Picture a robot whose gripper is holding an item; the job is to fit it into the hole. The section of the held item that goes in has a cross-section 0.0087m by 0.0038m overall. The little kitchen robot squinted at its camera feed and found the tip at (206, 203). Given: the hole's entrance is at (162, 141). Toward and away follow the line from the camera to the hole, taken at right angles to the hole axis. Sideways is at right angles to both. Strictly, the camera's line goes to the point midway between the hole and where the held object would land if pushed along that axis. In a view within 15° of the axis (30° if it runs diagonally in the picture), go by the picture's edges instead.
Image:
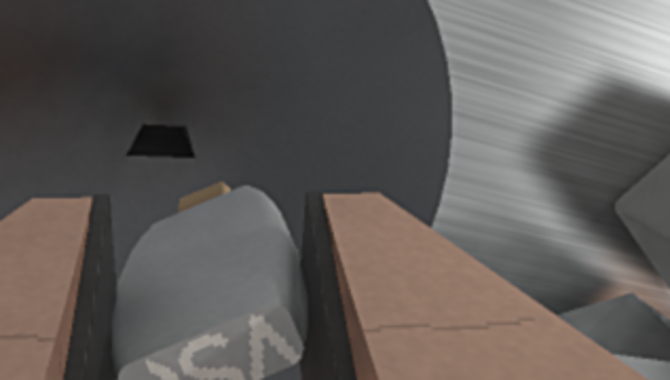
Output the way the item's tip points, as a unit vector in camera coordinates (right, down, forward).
[-0.08, -0.09, 0.99]
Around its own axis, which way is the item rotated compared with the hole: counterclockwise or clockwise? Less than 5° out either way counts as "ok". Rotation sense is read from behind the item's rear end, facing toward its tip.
counterclockwise
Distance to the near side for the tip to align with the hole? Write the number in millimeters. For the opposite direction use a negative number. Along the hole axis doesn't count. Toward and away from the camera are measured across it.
3.5
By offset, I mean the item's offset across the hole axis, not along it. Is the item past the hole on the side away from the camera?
Yes
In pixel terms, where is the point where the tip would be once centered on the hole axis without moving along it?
(182, 186)
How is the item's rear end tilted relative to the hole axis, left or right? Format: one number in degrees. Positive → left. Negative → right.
6
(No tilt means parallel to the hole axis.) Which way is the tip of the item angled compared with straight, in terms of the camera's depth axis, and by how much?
Away from the camera, 12°
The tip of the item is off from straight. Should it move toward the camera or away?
toward
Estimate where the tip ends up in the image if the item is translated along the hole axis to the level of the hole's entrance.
(184, 156)
